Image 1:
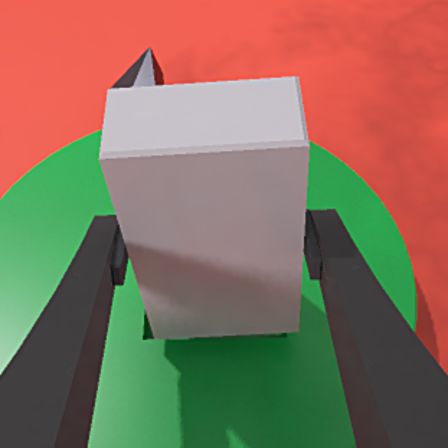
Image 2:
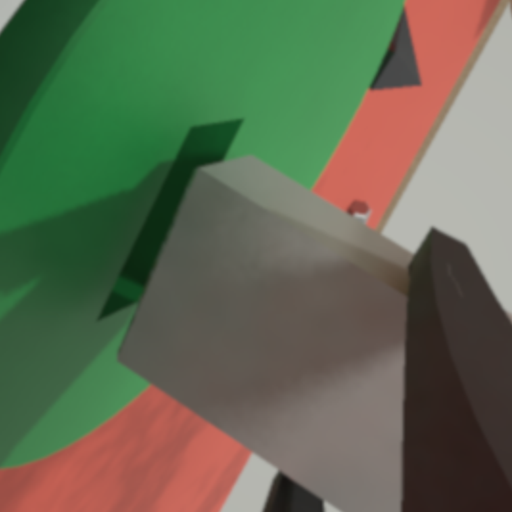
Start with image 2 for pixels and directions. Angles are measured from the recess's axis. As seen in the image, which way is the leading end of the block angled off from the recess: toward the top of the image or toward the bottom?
bottom
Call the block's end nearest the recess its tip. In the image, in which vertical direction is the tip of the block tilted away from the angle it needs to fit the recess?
Down
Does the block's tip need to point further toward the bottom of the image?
No
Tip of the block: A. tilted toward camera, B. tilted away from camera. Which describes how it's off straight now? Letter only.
B
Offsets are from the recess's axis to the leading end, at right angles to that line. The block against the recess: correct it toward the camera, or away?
away
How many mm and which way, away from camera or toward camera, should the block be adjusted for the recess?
1.3 mm away from the camera.
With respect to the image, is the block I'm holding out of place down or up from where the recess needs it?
down
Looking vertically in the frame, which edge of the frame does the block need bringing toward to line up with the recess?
The top edge
